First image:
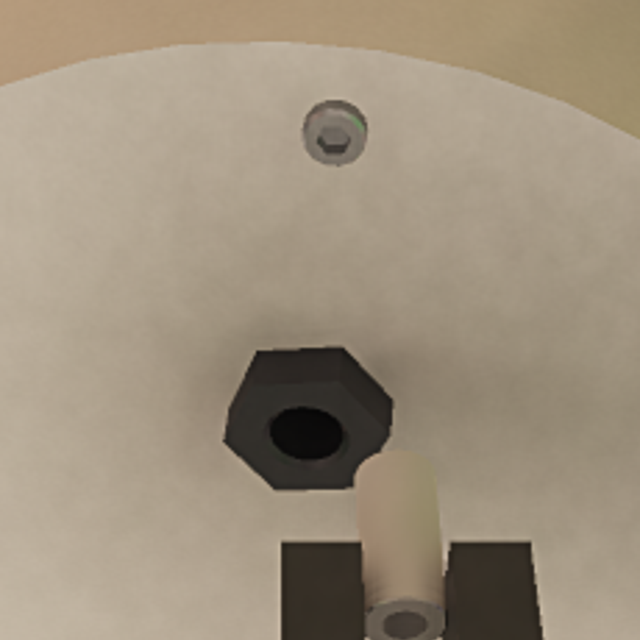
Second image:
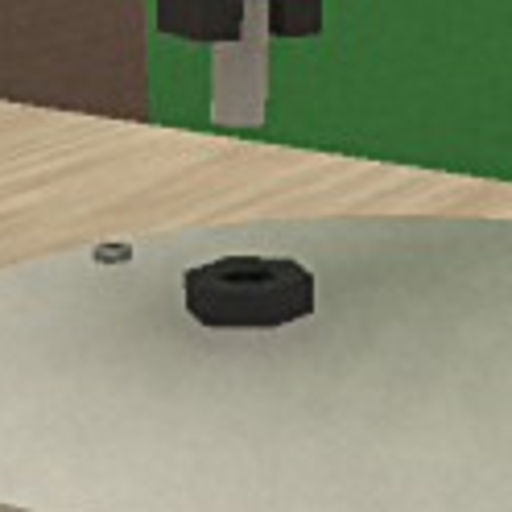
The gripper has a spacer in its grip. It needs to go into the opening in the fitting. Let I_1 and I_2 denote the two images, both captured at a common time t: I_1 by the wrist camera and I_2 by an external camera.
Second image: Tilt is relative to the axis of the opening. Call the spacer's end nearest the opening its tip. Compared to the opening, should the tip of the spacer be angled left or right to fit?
Right.

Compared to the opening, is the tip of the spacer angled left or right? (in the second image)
Left.

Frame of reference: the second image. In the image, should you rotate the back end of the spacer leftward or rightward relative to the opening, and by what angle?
Leftward, 5°

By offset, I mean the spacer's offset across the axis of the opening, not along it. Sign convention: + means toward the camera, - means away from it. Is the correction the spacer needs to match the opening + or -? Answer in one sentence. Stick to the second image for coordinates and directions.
The correction is +.

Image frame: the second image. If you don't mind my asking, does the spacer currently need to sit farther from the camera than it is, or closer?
closer

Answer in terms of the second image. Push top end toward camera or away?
toward

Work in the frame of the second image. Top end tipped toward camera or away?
away
